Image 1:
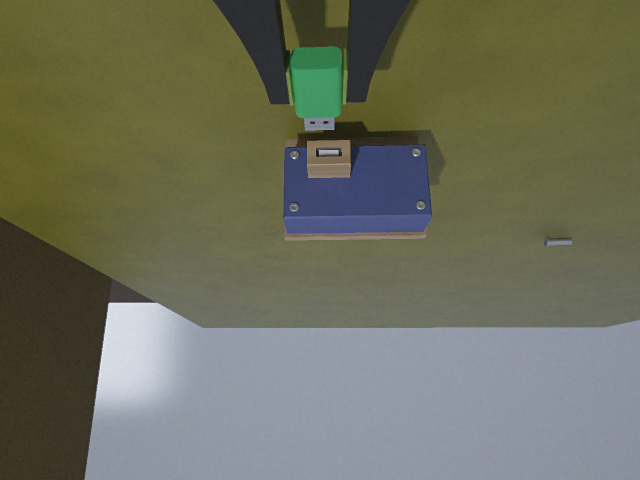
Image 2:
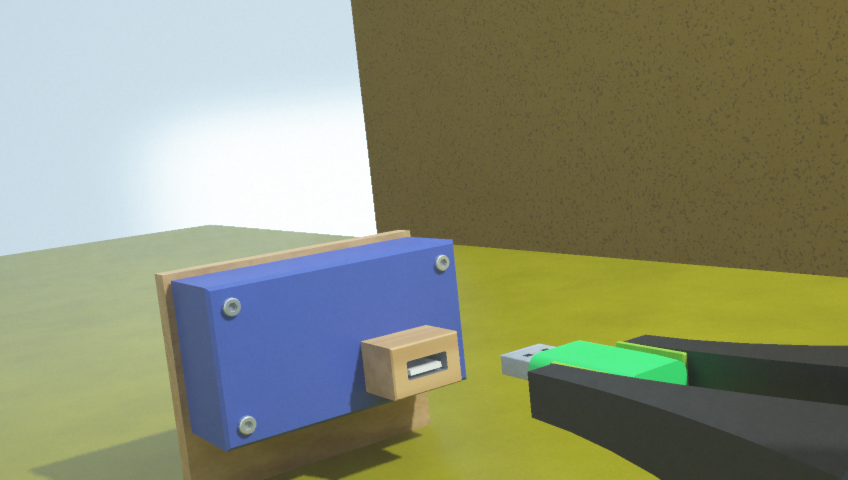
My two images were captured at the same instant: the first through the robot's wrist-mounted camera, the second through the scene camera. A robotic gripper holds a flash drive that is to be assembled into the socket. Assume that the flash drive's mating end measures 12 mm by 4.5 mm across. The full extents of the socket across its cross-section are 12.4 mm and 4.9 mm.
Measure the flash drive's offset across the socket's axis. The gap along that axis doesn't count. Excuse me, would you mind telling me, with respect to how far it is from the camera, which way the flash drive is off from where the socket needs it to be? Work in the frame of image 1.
Too near the camera

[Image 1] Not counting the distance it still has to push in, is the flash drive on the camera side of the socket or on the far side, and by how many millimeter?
On the camera side, 5.8 mm.

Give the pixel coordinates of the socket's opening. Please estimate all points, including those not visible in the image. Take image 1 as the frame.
(328, 152)

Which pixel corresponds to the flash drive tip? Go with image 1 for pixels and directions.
(319, 125)

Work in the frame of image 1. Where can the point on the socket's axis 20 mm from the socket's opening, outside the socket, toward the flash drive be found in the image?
(328, 129)

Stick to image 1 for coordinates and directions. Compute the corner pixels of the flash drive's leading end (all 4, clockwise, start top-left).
(305, 121), (334, 120), (334, 130), (305, 130)

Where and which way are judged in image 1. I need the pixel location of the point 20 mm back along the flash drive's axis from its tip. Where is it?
(318, 95)

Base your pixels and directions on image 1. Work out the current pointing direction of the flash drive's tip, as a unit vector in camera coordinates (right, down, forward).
[0.05, 0.32, 0.95]

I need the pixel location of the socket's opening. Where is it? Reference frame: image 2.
(427, 365)

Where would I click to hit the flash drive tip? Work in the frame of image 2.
(520, 358)

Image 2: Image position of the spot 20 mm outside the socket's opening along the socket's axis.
(476, 378)

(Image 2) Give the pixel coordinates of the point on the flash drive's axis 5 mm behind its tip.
(535, 361)

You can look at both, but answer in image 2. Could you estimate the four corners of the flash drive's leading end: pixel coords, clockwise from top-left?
(499, 354), (539, 343), (541, 362), (501, 374)

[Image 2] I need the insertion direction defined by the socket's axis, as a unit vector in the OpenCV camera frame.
[-0.57, -0.04, 0.82]

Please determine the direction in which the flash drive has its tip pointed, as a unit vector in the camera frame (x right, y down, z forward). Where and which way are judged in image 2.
[-0.58, -0.05, 0.81]

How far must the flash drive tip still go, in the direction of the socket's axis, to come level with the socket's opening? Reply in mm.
32.6 mm

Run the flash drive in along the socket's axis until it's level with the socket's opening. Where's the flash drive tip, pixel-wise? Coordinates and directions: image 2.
(436, 340)

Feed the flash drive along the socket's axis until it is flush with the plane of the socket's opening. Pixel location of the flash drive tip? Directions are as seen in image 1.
(321, 163)
